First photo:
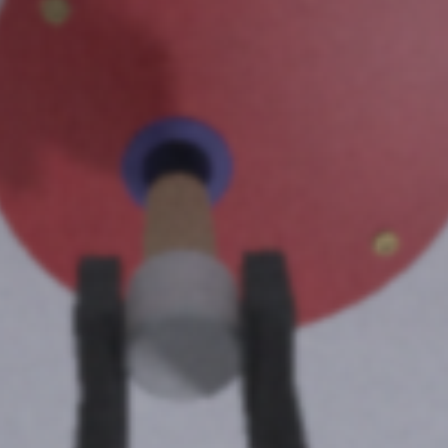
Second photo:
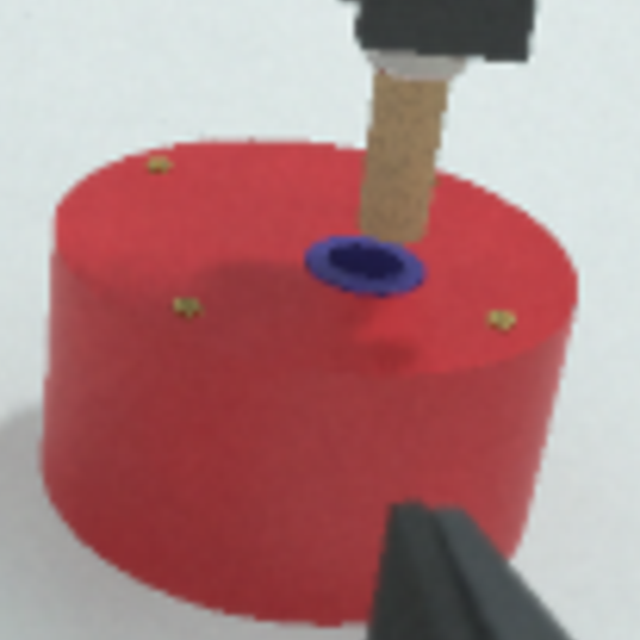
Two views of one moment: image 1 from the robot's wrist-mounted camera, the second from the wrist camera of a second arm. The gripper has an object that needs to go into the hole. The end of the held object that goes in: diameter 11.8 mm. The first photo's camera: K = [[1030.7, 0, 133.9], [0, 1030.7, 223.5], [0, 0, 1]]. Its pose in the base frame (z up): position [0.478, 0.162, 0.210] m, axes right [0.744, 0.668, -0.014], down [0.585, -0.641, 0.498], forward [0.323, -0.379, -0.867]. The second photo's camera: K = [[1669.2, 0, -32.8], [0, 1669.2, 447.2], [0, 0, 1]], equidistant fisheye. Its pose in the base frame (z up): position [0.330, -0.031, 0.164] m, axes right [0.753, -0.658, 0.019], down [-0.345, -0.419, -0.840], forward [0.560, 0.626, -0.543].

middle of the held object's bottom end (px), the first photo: x=177, y=203
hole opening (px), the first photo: x=176, y=171
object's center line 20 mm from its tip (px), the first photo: x=180, y=265
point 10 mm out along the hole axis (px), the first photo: x=178, y=198
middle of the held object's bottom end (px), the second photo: x=390, y=229
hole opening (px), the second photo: x=365, y=260
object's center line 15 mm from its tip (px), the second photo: x=403, y=143
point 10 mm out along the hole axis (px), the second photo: x=374, y=204
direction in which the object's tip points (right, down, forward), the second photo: [-0.02, 0.84, 0.54]
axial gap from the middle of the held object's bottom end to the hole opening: 6.0 mm
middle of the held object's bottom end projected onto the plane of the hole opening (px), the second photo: x=385, y=262
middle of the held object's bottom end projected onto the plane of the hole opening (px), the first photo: x=176, y=187
